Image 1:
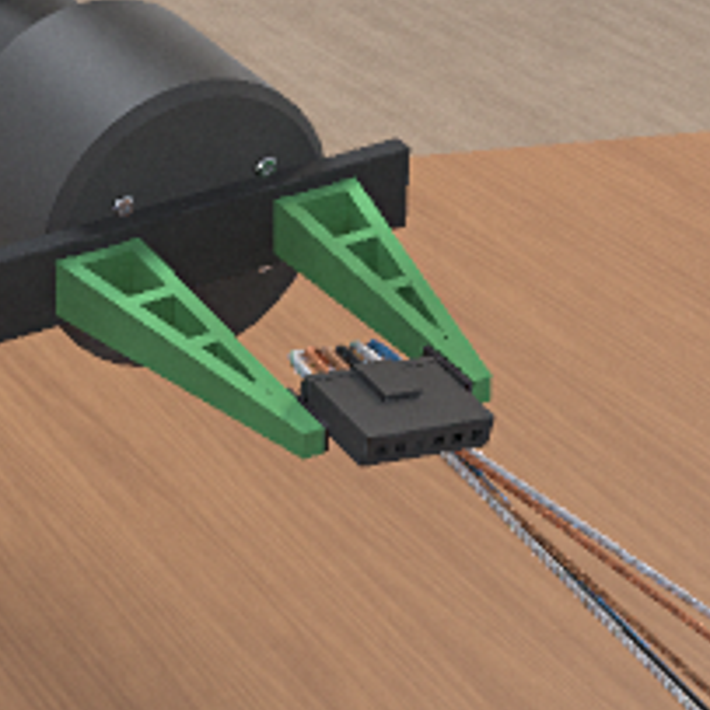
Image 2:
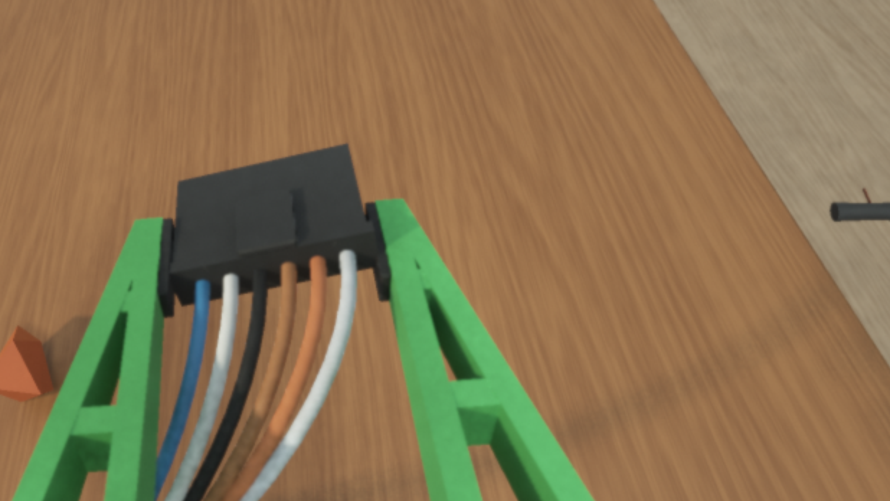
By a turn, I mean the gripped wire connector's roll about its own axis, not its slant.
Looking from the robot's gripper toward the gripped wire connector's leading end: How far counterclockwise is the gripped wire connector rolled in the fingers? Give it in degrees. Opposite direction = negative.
10

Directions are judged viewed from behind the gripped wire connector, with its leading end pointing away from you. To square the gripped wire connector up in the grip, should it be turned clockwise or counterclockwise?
Clockwise

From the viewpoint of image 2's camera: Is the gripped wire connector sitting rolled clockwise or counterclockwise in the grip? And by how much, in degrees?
Counterclockwise, 10°

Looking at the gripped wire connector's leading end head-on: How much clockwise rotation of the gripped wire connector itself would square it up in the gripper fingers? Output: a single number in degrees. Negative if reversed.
-10
